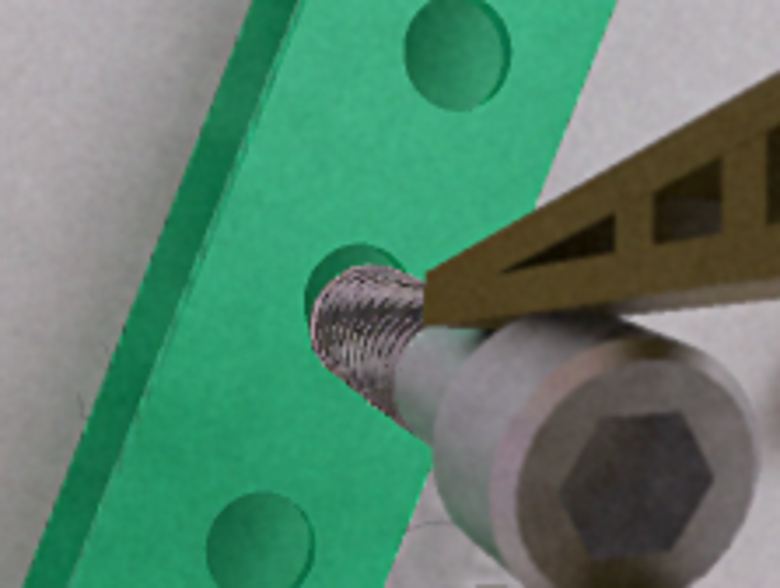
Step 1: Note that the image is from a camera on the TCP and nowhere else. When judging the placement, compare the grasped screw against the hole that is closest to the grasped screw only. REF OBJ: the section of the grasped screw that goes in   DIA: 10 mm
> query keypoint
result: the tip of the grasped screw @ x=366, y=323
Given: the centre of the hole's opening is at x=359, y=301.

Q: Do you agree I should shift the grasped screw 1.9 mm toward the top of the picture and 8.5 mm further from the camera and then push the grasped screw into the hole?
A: No. Swing the grasped screw's tail end 10° toward the top of the picture, pivoting on its tip. Then make that move, and guide it straight in.
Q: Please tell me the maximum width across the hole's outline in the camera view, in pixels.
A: 116
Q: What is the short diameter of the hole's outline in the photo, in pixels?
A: 109
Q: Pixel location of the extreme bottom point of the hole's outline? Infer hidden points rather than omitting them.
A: x=357, y=359
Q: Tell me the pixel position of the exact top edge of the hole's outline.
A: x=361, y=243
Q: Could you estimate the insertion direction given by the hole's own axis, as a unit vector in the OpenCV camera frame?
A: [-0.20, -0.11, 0.97]
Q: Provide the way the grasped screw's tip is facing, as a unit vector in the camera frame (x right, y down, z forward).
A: [-0.19, -0.28, 0.94]
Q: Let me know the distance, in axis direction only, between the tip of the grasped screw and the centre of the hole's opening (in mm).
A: 25.6
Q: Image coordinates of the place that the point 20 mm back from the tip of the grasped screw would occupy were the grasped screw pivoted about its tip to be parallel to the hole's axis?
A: x=468, y=327
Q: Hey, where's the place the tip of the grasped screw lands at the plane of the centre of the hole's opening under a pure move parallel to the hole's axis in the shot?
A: x=276, y=319
